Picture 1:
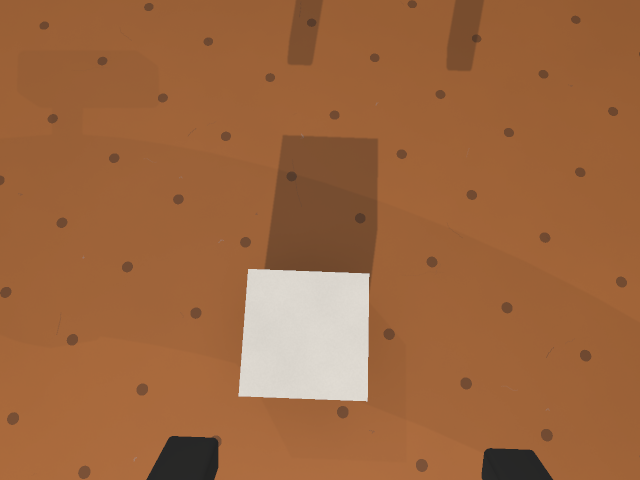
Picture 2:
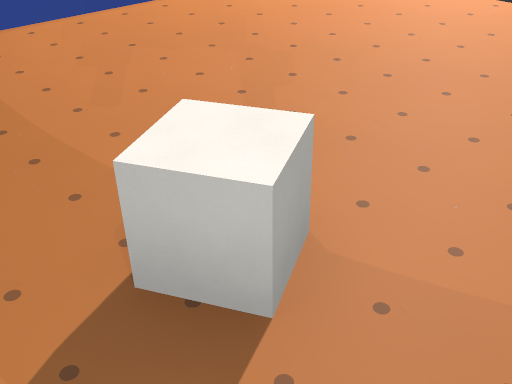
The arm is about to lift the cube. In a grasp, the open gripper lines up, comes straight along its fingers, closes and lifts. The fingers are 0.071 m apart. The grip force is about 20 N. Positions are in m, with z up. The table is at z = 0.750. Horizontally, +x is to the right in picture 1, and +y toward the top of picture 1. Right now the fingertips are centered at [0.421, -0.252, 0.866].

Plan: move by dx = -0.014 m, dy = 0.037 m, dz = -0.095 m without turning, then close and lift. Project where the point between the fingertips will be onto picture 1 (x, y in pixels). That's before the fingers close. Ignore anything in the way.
[307, 331]

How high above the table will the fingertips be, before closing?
0.022 m

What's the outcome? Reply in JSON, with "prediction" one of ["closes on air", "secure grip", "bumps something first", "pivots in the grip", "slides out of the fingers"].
{"prediction": "secure grip"}

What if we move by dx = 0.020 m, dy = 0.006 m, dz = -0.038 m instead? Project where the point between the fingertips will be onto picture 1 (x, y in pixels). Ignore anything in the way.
[399, 414]

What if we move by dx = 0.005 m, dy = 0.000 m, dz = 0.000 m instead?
[368, 455]

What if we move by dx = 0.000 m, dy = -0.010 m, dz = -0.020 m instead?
[346, 477]

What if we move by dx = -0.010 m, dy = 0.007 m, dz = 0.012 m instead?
[314, 435]

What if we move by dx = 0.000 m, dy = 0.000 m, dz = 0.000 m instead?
[348, 455]

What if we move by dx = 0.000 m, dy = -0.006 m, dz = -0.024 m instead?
[345, 459]

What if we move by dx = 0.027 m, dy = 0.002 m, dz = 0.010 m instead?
[461, 456]
